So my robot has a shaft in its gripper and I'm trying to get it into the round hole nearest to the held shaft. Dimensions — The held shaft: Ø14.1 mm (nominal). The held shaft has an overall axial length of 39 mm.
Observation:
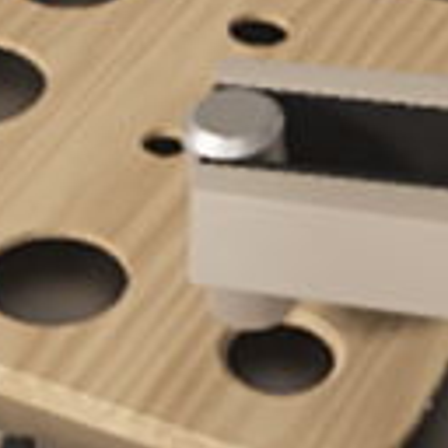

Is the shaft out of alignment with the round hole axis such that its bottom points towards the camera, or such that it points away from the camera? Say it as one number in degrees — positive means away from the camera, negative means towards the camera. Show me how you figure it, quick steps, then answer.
If it were straight, the shaft would be seen about 48° from end-on
It's seen about 43° from end-on
Its top leans 48 - 43 = 5° towards the camera, so its bottom points away from the camera
So: 5

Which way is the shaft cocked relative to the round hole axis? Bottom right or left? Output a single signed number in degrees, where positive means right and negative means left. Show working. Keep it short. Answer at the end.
Bottom at [253, 302]
30 mm back along its center line: [236, 159]
If it were straight, that would be at [261, 145]
The difference has a component of 23.8 px left
At about 7.08 px/mm, that's 23.8 / 7.08 = 3.4 mm
Its top leans asin(3.4 / 30) = 7° that way, so its bottom points right
So: 7

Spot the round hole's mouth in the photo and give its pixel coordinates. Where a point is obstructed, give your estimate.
[281, 351]

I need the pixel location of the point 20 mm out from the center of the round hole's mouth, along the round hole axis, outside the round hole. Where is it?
[287, 253]

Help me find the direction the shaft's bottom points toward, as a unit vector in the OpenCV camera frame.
[0.03, 0.70, 0.71]

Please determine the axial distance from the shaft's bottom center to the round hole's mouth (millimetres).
9.5

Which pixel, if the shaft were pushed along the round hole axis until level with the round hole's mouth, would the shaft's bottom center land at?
[251, 348]
